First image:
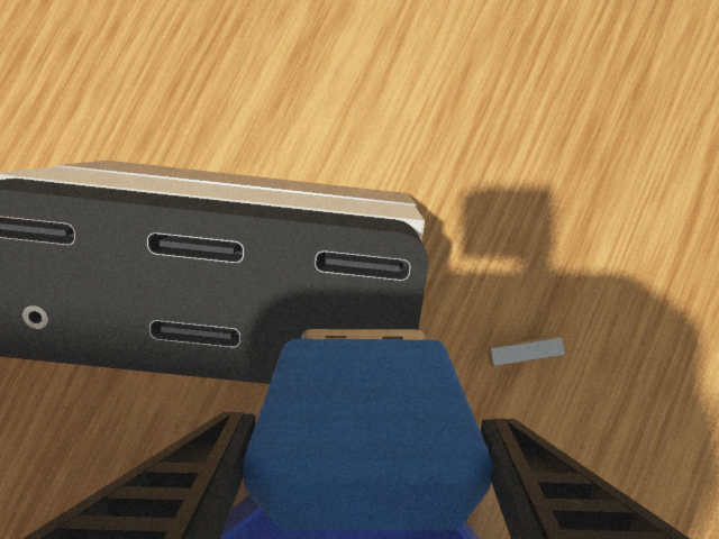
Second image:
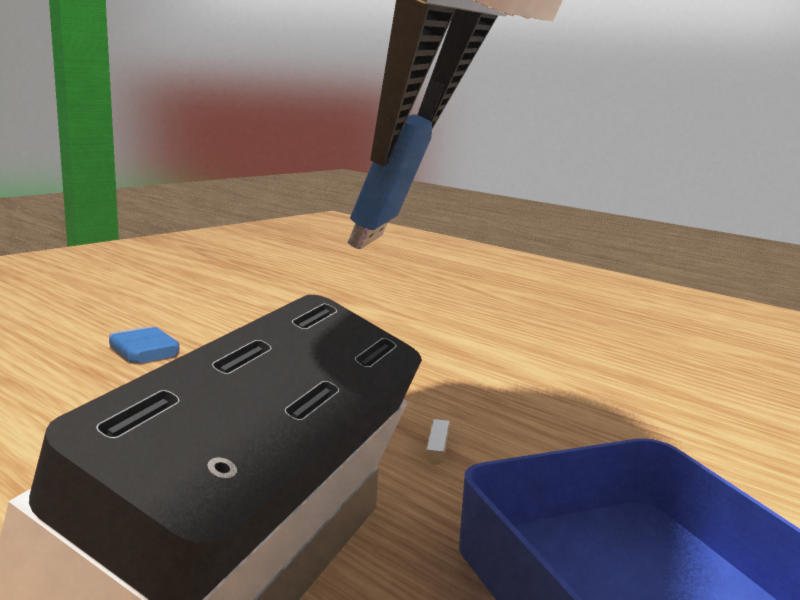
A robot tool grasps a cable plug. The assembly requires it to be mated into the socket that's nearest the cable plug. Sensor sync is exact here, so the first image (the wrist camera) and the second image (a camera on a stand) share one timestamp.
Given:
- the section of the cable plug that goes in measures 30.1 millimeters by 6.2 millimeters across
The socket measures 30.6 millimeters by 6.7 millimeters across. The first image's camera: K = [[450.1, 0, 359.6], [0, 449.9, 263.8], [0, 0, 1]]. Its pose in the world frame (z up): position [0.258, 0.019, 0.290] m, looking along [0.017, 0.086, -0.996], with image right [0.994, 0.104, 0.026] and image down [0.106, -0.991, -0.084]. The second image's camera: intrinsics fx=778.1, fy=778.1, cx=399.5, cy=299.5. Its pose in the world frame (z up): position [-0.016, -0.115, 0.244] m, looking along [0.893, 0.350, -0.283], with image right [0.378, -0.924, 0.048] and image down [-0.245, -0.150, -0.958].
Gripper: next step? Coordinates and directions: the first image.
Roll the cable plug 6 degrees clockwise, as seen from its back end. Move the cable plug 0.7 mm left and 7.2 mm towards the camera. Then guide it straight in.
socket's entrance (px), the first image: [362, 265]
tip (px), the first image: [363, 340]
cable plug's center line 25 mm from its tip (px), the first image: [365, 398]
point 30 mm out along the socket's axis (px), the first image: [361, 297]
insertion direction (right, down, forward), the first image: [0.01, -0.28, 0.96]
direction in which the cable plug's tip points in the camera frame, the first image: [-0.01, -0.28, 0.96]
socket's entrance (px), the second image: [315, 315]
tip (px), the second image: [365, 238]
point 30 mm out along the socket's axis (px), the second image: [339, 254]
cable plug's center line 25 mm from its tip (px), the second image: [389, 182]
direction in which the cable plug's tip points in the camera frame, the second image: [-0.38, 0.84, 0.37]
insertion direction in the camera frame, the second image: [-0.37, 0.84, 0.39]
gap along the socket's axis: 40.7 mm
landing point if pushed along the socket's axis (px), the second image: [330, 323]
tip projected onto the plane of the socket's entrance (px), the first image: [364, 286]
